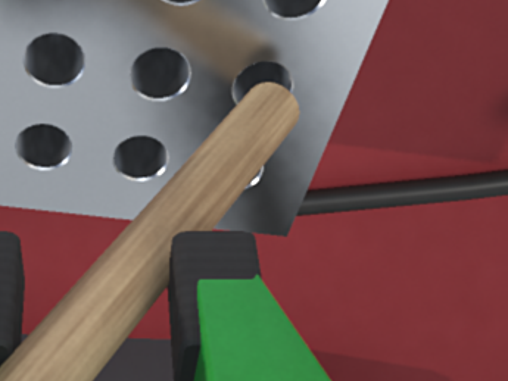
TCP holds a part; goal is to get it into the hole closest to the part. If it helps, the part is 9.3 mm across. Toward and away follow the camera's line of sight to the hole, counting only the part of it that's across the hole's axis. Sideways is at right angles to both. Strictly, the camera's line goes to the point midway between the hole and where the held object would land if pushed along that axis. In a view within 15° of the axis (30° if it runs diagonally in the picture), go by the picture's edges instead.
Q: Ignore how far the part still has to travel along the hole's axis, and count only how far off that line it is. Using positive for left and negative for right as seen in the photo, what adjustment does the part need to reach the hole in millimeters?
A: +1 mm
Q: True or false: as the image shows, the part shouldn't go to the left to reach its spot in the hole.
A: False
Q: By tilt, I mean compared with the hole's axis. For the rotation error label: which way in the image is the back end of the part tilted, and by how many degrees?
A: Left, 31.0°
